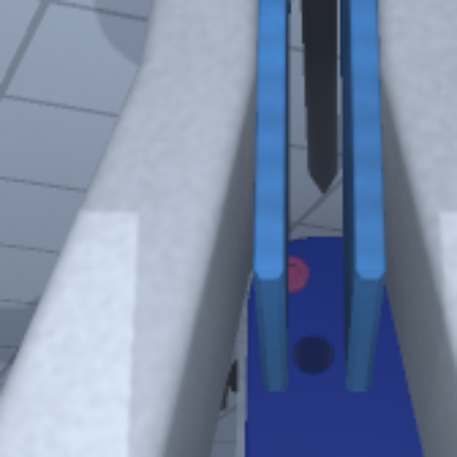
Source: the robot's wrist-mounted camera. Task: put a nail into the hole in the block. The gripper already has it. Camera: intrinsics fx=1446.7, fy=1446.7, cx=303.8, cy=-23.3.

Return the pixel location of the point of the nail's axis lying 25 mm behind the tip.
(319, 27)

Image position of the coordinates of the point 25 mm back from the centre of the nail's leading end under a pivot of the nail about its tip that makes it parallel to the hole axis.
(327, 57)

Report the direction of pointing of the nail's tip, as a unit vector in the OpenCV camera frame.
[0.02, 0.61, 0.79]

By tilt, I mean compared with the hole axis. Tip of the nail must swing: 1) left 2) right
1

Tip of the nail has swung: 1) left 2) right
2

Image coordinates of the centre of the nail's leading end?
(323, 192)

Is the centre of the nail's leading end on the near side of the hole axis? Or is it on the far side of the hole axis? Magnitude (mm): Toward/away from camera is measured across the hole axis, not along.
near side, 2.9 mm

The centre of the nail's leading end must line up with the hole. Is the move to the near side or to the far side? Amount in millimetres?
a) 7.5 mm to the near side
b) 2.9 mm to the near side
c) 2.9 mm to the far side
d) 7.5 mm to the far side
c

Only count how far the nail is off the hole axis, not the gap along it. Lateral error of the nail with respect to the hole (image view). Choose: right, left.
Right

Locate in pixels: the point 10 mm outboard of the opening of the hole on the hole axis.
(314, 327)

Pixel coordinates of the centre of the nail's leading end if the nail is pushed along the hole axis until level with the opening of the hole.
(318, 376)

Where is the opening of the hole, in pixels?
(313, 353)

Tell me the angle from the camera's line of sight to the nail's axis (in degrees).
29°

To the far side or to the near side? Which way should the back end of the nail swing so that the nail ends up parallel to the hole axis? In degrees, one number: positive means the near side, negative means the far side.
6

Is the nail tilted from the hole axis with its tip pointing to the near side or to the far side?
near side
